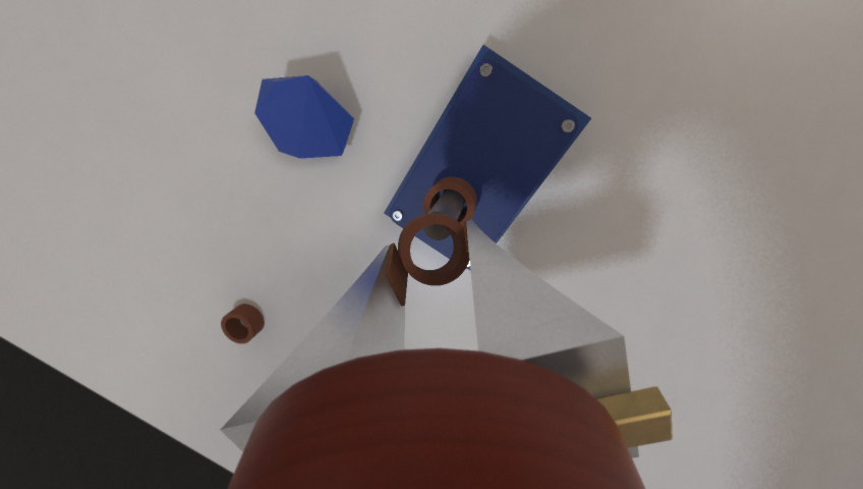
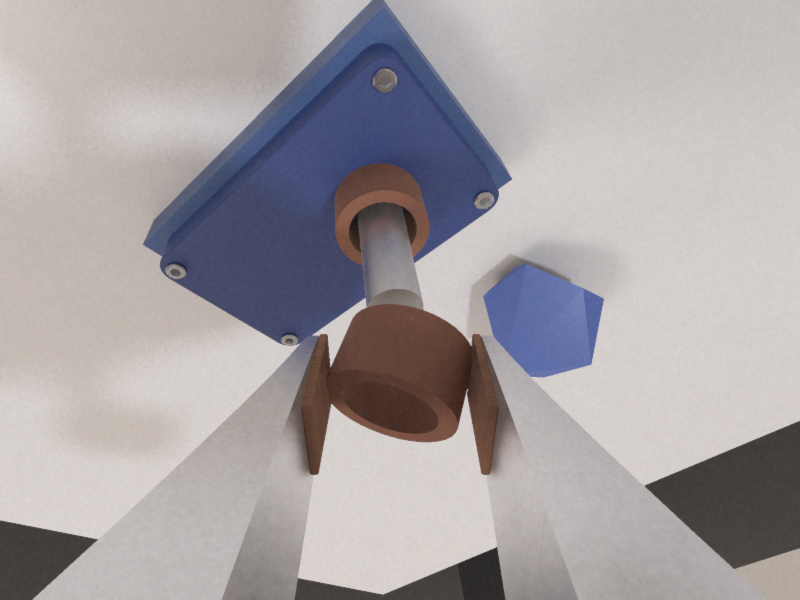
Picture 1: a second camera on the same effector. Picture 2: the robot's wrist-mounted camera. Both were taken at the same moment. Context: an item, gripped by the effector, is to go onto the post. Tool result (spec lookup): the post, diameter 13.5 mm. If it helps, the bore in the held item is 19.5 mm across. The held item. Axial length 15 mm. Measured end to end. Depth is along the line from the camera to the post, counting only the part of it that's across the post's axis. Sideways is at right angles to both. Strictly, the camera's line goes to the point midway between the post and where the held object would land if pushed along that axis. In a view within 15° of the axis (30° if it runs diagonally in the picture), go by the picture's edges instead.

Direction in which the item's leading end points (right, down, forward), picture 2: [0.29, -0.75, 0.59]
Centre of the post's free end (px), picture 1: (437, 225)
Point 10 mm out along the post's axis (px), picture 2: (400, 341)
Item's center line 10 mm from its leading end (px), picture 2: (397, 385)
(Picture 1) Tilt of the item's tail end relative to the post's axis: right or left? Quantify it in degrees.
9.5 deg right
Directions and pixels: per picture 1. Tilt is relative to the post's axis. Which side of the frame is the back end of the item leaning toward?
Right
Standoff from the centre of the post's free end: 14.6 mm
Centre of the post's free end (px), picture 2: (395, 309)
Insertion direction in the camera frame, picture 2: [-0.12, -0.68, 0.72]
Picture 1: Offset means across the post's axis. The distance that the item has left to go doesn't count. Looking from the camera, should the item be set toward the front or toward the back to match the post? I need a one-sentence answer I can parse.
It should be set toward the front.
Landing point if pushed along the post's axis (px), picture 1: (436, 235)
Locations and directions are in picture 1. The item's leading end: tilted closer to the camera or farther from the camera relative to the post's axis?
Farther
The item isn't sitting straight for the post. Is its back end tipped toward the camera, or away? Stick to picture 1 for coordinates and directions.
Toward
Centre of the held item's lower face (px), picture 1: (430, 246)
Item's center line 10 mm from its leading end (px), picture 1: (434, 249)
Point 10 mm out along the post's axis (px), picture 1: (433, 233)
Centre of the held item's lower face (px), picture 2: (410, 344)
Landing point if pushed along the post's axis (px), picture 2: (402, 296)
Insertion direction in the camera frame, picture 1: [0.19, -0.34, 0.92]
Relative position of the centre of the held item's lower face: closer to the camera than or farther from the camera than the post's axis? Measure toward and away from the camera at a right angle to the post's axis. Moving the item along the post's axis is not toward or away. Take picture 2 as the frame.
Closer
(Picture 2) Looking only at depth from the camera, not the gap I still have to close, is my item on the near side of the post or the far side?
It's on the near side.
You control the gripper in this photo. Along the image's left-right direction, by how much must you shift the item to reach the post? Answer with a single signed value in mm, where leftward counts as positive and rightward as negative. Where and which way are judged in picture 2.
+2.1 mm
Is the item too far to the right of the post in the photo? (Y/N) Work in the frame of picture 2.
Y
